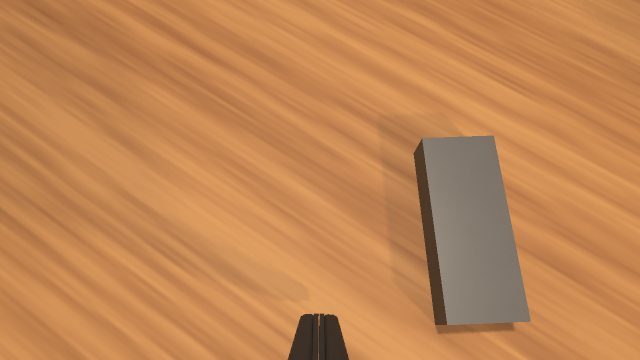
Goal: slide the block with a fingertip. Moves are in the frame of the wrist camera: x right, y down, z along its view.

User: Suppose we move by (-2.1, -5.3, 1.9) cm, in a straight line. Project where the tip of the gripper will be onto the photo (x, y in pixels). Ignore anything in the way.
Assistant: (261, 157)

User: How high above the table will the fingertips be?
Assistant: 0.8 cm

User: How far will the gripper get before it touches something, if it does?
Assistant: All the way
